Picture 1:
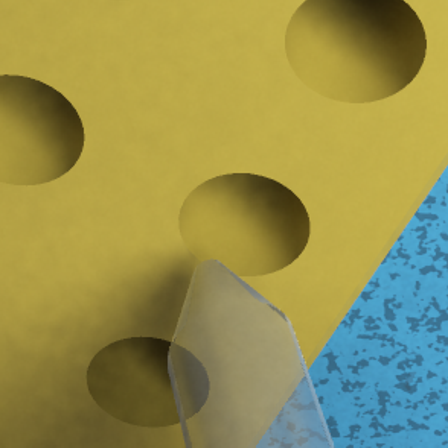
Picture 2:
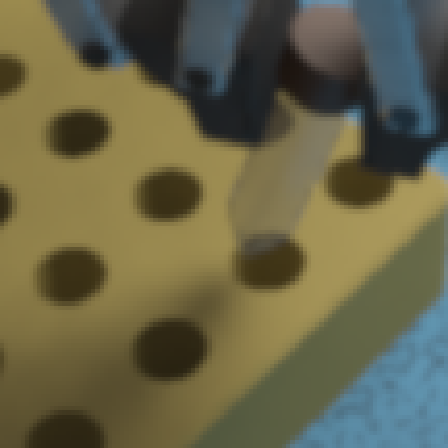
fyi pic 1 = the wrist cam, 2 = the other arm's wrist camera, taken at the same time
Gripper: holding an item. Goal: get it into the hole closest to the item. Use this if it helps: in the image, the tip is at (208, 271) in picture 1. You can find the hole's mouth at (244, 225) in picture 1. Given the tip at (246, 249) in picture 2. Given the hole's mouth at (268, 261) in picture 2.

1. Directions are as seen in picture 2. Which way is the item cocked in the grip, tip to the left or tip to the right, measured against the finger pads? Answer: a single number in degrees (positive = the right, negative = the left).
-16.1
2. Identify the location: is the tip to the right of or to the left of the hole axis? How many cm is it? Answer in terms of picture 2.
left, 0.34 cm
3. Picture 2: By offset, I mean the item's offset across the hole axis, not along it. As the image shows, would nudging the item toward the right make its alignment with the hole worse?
No
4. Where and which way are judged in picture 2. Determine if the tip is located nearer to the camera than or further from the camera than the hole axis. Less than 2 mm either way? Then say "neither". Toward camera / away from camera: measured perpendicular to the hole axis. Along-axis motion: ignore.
neither
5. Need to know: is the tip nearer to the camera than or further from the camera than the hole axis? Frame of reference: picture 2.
nearer
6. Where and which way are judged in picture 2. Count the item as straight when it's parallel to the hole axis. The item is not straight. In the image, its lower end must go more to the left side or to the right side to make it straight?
right
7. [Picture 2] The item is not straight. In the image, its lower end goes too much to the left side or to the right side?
left
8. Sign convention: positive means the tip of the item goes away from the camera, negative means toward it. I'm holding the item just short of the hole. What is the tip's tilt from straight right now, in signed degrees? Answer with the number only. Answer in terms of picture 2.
7.2
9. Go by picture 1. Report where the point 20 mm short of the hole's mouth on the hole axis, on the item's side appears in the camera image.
(219, 384)
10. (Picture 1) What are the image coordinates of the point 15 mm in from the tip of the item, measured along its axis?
(243, 390)
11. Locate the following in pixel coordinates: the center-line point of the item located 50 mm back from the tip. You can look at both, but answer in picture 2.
(335, 49)
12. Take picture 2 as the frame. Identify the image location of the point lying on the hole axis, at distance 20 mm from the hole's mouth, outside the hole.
(262, 178)
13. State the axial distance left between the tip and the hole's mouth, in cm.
0.45 cm
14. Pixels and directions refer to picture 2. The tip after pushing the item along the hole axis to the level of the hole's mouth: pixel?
(248, 266)
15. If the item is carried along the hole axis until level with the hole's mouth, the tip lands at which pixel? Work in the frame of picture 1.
(214, 239)
